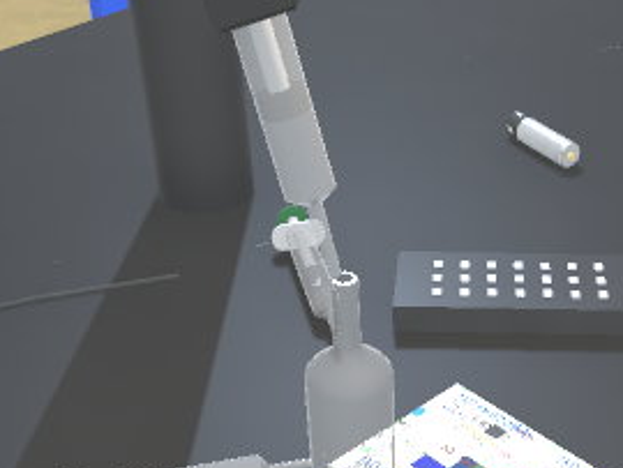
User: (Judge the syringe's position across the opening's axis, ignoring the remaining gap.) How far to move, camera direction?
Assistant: 10 mm away from the camera.
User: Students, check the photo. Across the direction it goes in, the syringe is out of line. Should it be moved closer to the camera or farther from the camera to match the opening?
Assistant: Farther
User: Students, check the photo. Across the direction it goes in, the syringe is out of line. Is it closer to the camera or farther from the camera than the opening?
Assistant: Closer
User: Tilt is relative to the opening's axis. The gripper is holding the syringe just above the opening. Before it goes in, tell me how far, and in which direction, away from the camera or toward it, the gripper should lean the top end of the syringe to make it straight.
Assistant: 9 degrees, toward the camera
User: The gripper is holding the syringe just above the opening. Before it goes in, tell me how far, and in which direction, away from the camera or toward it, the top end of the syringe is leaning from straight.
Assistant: 9 degrees, away from the camera
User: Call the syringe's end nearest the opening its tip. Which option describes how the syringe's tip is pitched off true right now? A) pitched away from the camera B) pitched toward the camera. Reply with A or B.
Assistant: B
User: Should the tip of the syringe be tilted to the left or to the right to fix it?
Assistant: The tip should be tilted to the left.
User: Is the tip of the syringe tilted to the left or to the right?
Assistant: The tip is tilted to the right.
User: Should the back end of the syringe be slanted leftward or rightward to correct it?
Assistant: It should be slanted rightward.
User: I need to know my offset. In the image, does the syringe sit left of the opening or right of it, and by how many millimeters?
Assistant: Left of it, 2 mm
